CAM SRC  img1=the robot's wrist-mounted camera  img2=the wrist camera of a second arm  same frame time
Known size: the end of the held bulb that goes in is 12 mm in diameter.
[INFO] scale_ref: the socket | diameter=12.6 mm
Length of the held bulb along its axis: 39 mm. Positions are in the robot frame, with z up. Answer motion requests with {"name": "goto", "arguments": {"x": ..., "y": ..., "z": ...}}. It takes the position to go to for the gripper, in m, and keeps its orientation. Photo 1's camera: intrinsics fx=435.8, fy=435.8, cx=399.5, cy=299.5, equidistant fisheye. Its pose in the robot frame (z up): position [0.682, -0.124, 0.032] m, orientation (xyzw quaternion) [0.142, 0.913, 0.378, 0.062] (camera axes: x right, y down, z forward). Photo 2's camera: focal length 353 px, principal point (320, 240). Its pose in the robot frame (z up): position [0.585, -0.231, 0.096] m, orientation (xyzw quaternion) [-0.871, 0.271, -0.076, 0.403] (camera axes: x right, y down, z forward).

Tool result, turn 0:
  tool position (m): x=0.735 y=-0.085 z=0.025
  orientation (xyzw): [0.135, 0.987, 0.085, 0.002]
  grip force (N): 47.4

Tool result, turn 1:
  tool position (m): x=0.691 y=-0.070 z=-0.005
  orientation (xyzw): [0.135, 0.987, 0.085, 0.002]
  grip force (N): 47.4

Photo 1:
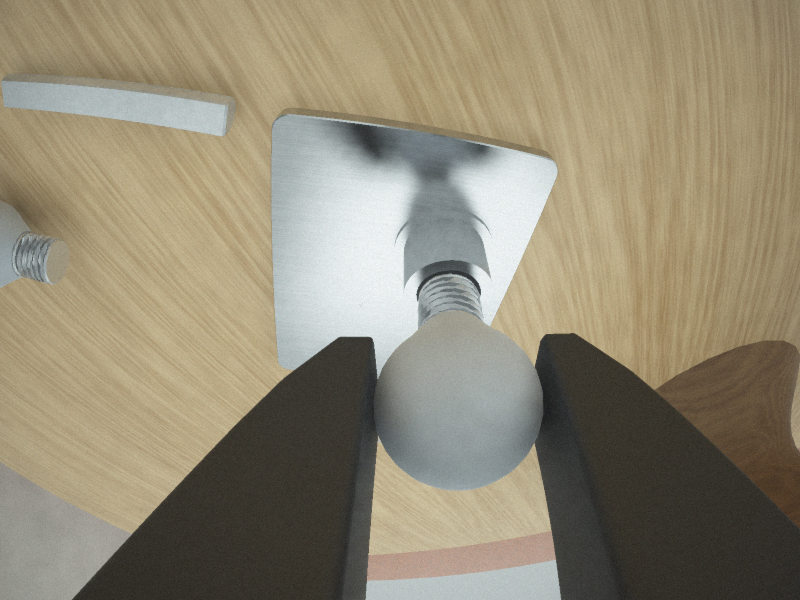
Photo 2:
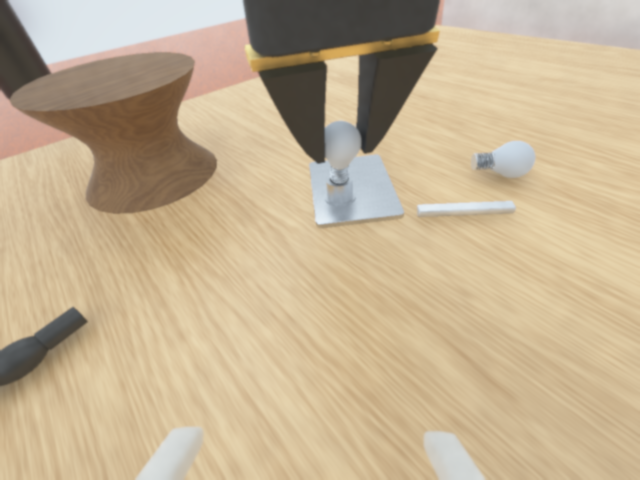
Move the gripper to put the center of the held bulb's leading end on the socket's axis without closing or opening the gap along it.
{"name": "goto", "arguments": {"x": 0.691, "y": -0.070, "z": -0.005}}
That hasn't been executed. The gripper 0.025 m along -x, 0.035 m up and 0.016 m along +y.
{"name": "goto", "arguments": {"x": 0.666, "y": -0.054, "z": 0.030}}
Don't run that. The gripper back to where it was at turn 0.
{"name": "goto", "arguments": {"x": 0.735, "y": -0.085, "z": 0.025}}
